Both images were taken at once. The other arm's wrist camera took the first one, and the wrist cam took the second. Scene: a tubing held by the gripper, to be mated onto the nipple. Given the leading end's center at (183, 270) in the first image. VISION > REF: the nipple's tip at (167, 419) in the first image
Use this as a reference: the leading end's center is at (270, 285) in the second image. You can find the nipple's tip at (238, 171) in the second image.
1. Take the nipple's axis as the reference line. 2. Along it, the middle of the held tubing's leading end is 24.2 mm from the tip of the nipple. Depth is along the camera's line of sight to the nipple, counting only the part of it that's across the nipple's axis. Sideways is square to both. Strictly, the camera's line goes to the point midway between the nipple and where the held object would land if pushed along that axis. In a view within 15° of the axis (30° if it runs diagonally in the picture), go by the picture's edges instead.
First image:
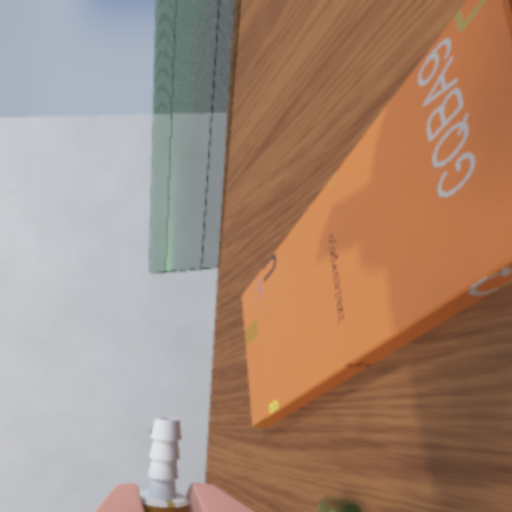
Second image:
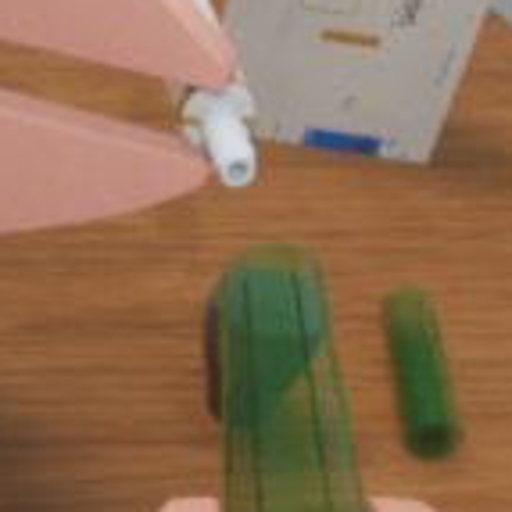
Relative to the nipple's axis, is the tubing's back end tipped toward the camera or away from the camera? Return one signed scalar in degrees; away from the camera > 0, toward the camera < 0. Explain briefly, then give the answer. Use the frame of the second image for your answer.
If it were straight, the tubing would be seen about 38° from end-on
It's seen about 29° from end-on
Its back end leans 38 - 29 = 9° toward the camera, so its leading end points away from the camera
So: -9
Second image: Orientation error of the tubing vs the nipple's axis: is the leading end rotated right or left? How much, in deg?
7° right
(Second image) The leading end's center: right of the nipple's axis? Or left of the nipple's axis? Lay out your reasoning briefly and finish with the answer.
Leading end at (270, 285), nipple at (238, 171)
Gap along the axis ≈ 24.2 mm
Pushed straight on, it lands at (229, 174)
Its miss has a component of 9.4 px left
Scale that way ≈ 8.49 px/mm
Offset = 9.4 / 8.49 = 1.1 mm
So: left
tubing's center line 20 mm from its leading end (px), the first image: (191, 120)
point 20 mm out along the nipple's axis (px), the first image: (176, 298)
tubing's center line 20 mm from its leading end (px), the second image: (281, 389)
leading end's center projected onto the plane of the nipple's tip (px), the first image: (171, 419)
